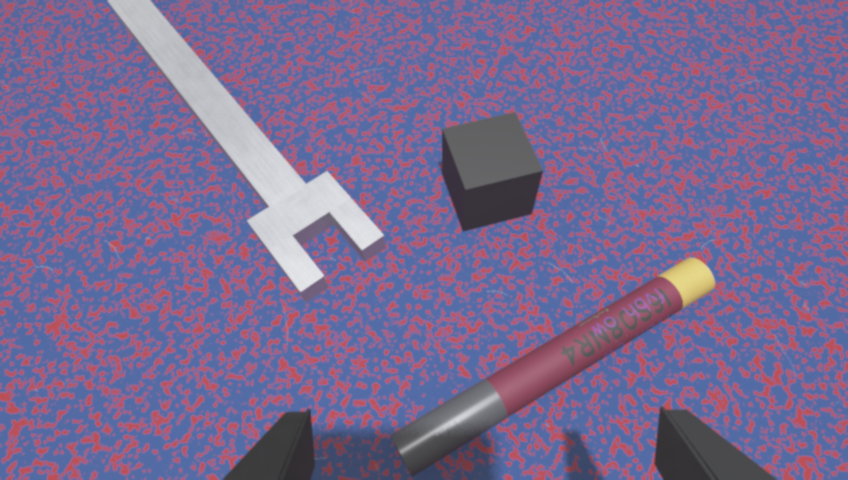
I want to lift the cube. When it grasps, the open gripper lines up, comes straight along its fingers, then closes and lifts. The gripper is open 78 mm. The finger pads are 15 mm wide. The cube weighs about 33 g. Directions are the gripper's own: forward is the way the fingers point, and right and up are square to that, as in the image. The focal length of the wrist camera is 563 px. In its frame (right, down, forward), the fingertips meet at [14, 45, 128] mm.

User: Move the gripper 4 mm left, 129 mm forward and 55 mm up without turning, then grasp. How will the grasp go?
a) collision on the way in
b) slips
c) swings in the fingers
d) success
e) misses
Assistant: d
